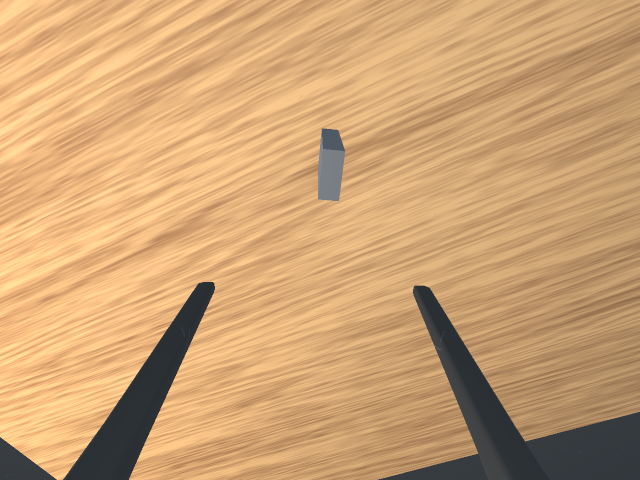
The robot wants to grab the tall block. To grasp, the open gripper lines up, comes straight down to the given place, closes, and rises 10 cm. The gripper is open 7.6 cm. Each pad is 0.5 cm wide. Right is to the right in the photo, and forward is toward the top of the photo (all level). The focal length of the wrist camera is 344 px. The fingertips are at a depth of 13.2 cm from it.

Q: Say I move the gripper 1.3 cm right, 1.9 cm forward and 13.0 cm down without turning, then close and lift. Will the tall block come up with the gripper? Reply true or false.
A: true
